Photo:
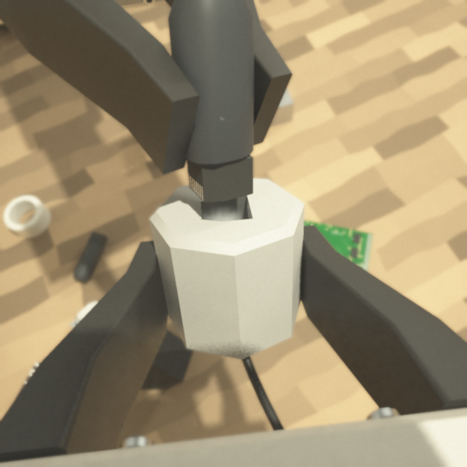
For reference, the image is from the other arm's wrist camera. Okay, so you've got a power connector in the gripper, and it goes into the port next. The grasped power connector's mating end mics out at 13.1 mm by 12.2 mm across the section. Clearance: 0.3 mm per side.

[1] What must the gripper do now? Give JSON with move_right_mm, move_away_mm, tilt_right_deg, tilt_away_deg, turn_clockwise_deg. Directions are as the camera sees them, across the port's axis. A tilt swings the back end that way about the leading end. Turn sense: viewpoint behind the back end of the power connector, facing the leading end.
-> {"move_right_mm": 1.3, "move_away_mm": 1.6, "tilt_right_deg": -2, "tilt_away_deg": 1, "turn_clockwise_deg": 23}
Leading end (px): (218, 189)
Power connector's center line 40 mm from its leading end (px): (210, 8)
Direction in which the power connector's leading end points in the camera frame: [0.02, 0.84, 0.54]
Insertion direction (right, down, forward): [0.06, 0.85, 0.53]
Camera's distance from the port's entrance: 10.9 cm
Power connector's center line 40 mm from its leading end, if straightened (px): (203, 9)
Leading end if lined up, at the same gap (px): (223, 186)
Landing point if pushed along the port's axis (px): (220, 211)
